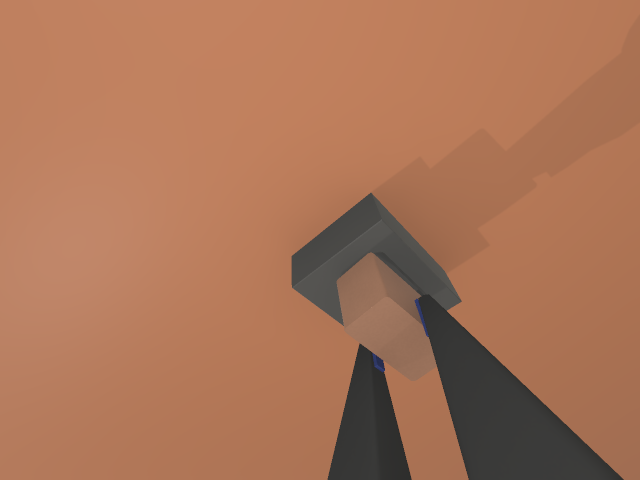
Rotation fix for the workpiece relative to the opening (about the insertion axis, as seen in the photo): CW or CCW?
CW
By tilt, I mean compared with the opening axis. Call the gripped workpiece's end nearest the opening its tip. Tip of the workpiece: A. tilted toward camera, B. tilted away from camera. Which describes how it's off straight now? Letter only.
B
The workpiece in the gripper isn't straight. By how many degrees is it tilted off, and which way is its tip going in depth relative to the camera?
6°, tip away from the camera
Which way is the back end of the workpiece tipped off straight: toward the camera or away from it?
The back end is tipped toward the camera.
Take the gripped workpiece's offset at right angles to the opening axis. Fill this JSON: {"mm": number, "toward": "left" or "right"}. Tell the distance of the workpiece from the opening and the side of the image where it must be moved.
{"mm": 1.3, "toward": "right"}
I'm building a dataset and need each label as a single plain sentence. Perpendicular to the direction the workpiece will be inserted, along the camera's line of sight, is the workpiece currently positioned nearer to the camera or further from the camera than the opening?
It is positioned nearer to the camera.
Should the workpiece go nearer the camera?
No
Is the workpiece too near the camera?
Yes
